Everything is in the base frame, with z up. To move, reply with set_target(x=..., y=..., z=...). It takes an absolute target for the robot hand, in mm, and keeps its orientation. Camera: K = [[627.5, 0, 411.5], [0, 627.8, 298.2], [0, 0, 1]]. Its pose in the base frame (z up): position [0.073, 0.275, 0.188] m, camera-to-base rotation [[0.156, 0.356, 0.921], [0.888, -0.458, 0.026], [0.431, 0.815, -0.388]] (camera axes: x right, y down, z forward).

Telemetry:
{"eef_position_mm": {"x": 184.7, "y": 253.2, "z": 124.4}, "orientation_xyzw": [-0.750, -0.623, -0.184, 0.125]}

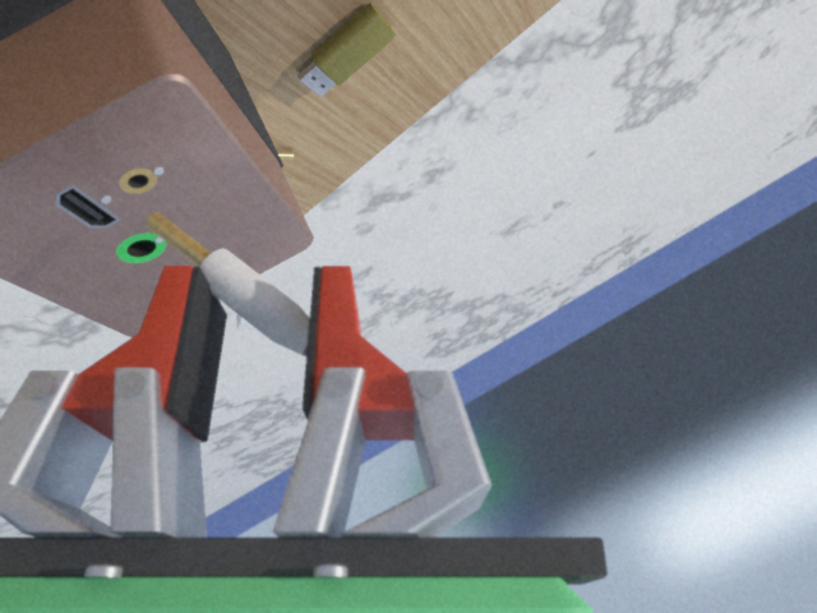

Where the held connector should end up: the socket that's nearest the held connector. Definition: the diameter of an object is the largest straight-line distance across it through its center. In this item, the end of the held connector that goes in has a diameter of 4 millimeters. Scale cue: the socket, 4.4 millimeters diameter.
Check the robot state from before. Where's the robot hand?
{"x": 184.7, "y": 253.2, "z": 124.4}

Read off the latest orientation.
[-0.750, -0.623, -0.184, 0.125]

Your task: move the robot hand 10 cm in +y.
set_target(x=184.7, y=353.2, z=124.4)

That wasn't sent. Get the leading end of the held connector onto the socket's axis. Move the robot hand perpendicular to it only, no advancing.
set_target(x=184.7, y=253.2, z=124.4)
